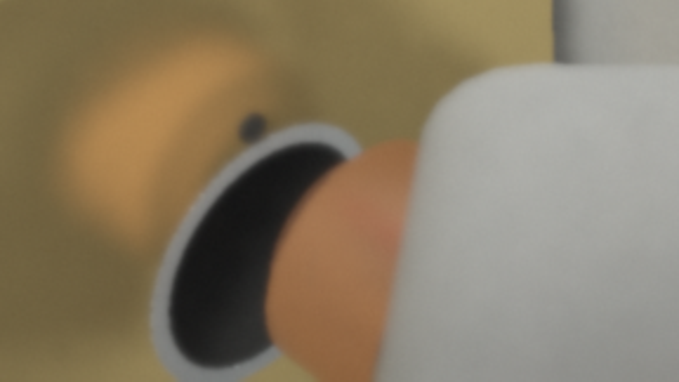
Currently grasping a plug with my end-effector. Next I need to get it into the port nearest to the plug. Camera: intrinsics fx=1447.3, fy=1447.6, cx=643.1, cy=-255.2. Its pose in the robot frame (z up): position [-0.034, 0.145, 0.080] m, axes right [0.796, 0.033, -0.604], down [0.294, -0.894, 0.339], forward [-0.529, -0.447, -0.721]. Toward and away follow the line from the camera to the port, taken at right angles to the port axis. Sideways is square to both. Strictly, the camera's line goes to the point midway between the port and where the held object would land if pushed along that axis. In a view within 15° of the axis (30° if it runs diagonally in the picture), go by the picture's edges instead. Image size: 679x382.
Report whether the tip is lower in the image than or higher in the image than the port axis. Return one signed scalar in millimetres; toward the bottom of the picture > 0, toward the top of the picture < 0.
-3.4
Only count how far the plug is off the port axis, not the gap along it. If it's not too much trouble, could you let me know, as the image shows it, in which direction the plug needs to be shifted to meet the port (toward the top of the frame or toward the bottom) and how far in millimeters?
Toward the bottom of the frame, 3.4 mm
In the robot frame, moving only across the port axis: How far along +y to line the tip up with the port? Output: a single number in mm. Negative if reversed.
-2.0
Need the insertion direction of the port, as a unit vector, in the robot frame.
[-1.00, -0.04, 0.00]
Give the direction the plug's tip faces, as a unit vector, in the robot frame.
[-1.00, -0.02, 0.00]
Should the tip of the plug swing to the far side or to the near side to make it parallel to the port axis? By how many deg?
1° to the far side
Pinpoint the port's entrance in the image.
(268, 253)
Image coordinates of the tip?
(335, 233)
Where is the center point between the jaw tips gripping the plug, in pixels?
(611, 356)
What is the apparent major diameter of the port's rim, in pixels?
259
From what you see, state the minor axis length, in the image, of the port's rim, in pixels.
144
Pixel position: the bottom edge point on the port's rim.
(193, 364)
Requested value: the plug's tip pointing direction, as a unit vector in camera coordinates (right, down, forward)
[-0.80, -0.28, 0.54]
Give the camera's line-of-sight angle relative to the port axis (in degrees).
53
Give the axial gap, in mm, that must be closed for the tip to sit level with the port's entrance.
3.9 mm
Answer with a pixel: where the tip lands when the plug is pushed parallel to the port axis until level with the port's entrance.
(296, 208)
